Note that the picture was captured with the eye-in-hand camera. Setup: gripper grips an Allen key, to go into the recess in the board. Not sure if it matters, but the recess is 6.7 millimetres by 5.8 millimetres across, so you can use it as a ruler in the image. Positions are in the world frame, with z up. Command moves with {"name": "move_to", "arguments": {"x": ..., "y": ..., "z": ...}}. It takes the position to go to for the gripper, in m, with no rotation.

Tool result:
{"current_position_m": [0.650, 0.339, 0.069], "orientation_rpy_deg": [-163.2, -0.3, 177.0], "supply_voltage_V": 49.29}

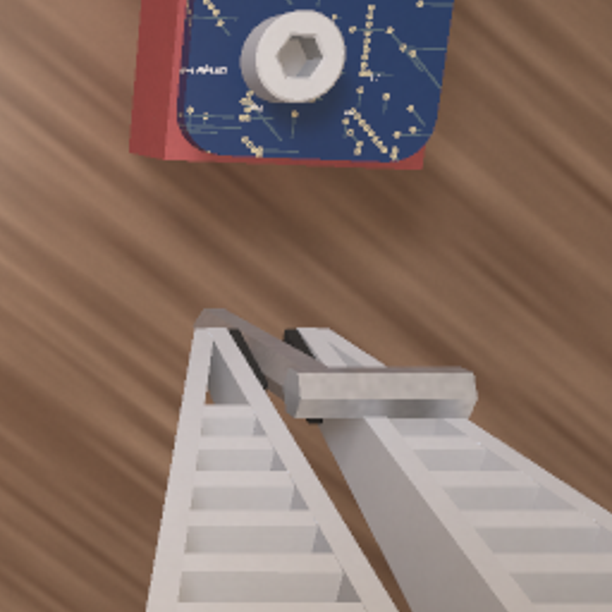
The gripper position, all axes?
[0.650, 0.339, 0.069]
